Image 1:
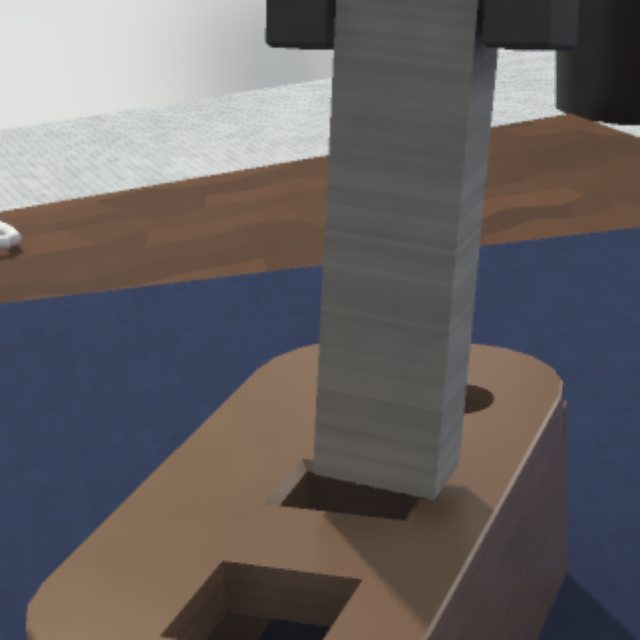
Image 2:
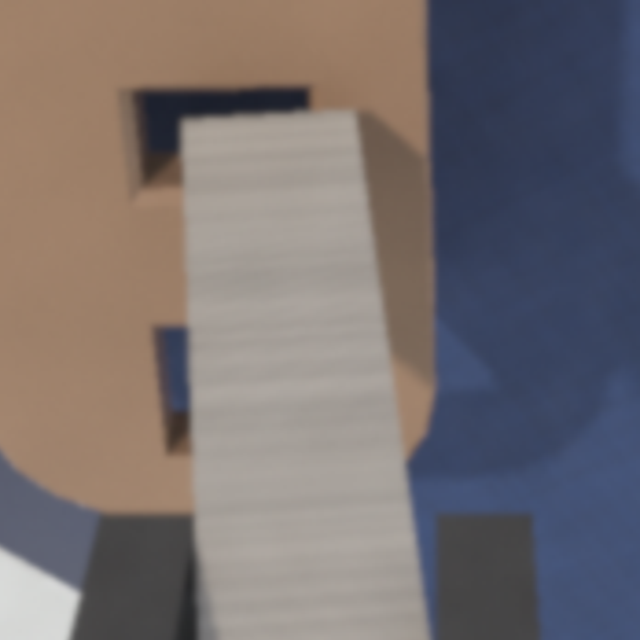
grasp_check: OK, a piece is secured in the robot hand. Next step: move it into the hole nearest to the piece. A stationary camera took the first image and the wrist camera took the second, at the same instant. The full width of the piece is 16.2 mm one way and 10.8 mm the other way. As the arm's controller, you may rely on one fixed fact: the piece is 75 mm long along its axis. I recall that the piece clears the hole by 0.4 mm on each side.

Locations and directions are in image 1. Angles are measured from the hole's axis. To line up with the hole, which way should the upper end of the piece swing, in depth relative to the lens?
Away from the lens
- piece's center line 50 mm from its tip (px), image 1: [414, 85]
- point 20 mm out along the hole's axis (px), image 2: [207, 276]
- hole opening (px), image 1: [352, 488]
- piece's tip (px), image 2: [270, 159]
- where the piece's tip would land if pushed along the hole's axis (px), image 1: [387, 490]
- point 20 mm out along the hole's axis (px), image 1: [344, 345]
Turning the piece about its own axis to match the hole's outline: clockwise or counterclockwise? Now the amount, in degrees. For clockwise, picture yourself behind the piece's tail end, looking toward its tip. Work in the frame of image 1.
counterclockwise, 1°
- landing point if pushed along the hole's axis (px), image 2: [272, 142]
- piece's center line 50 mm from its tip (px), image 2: [302, 529]
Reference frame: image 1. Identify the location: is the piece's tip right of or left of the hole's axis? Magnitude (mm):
right, 4.5 mm
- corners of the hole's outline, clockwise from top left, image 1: [306, 463], [427, 475], [401, 515], [275, 501]
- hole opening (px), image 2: [224, 146]
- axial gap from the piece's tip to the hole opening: 2.9 mm
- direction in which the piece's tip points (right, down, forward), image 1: [-0.03, 0.90, 0.43]
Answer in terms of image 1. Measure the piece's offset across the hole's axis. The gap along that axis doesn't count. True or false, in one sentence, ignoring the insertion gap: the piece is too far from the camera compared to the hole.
False, it is not too far from the camera.
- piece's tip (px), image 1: [386, 470]
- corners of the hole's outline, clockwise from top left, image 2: [130, 97], [309, 95], [315, 193], [141, 196]
